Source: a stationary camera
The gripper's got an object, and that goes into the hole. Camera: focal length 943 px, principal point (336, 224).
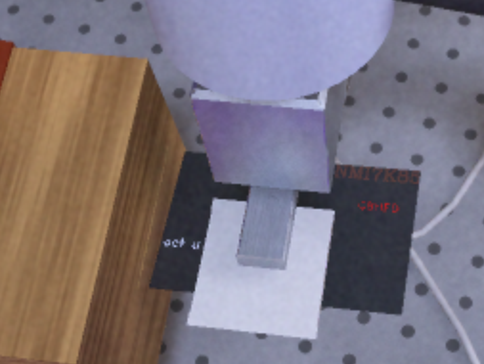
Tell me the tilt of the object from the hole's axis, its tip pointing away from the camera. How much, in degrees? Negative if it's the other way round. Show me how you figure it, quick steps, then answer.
If it were straight, the object would be seen about 75° from end-on
It's seen about 71° from end-on
Its rear end leans 75 - 71 = 4° towards the camera, so its tip points away from the camera
=> 4

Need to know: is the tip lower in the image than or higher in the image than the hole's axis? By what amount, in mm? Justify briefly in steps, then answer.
Tip at (167, 217), hole at (153, 215)
Gap along the axis ≈ 5.2 mm
Pushed straight in, it lands at (153, 215)
Its miss has a component of 0.1 px up in the image
Scale that way ≈ 2.85 px/mm
Offset = 0.1 / 2.85 = 0.0 mm
=> 0.0 mm

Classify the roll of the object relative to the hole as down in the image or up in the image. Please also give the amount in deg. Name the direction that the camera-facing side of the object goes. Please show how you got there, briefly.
Across its tip, its midline runs from (149, 283) to (184, 155)
Matched to the hole, that would run from (151, 286) to (182, 152)
So it's rolled about 5° up in the image
=> up, 5 degrees
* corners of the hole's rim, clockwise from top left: (167, 147), (168, 149), (138, 287), (137, 286)
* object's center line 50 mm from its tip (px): (307, 230)
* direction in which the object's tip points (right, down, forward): [-0.98, -0.09, 0.16]
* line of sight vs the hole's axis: 74 degrees
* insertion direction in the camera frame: [-0.99, -0.10, 0.09]
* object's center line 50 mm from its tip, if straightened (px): (308, 231)
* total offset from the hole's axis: 0.1 mm
